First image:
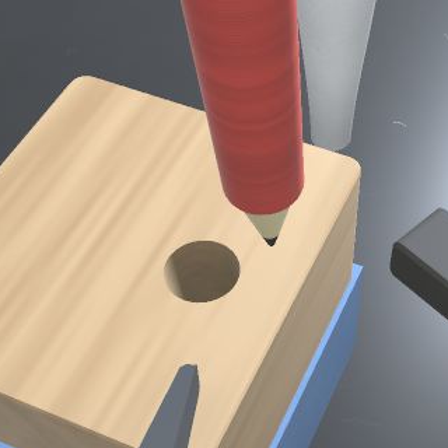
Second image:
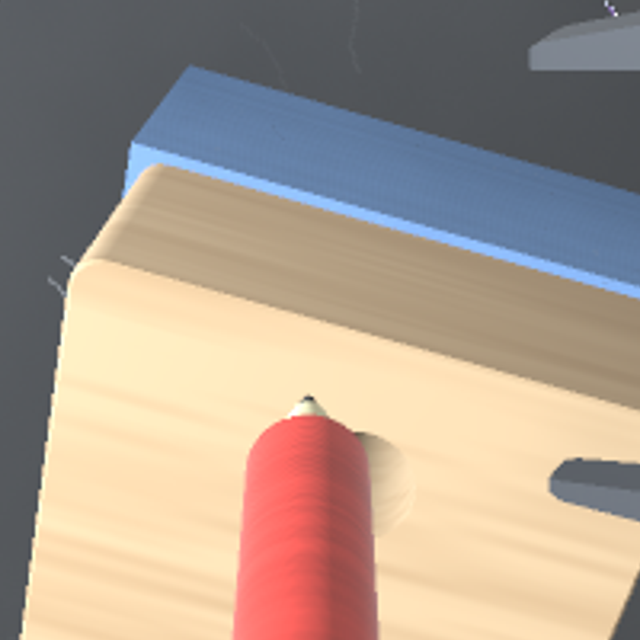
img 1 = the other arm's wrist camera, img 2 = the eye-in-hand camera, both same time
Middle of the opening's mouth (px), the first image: (201, 270)
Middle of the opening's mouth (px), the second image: (356, 487)
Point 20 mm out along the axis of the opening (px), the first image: (185, 201)
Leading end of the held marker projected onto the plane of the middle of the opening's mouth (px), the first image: (272, 257)
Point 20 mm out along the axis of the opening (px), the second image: (338, 562)
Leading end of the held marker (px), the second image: (308, 401)

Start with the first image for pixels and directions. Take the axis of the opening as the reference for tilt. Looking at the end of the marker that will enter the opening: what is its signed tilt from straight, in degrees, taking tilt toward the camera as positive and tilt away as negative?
-7°

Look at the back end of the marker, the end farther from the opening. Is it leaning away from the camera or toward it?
Toward it
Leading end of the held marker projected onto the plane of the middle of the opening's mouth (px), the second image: (313, 386)
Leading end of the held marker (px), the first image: (271, 243)

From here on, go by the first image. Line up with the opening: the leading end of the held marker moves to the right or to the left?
Left

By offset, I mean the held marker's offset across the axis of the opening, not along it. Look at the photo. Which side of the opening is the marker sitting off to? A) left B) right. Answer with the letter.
B

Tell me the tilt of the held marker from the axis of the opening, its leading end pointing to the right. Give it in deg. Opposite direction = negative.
2

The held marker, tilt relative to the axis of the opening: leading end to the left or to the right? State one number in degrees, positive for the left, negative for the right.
-2
